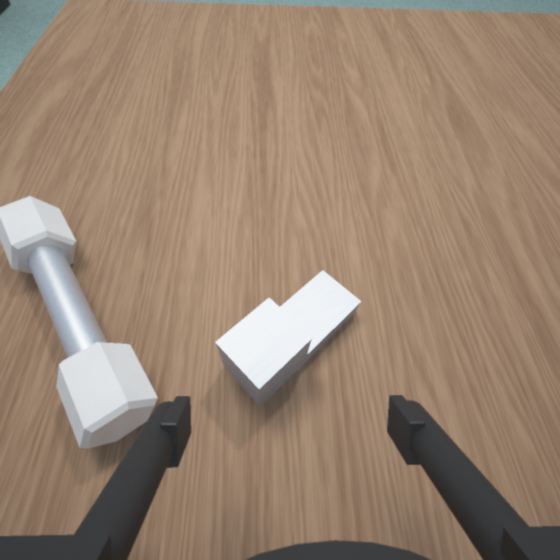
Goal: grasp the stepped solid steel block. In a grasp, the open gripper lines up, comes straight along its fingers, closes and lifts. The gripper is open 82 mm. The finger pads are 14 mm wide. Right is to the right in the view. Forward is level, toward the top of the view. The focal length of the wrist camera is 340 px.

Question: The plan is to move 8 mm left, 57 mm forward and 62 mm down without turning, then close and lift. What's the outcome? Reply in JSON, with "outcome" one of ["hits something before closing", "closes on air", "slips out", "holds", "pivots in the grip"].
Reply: {"outcome": "holds"}
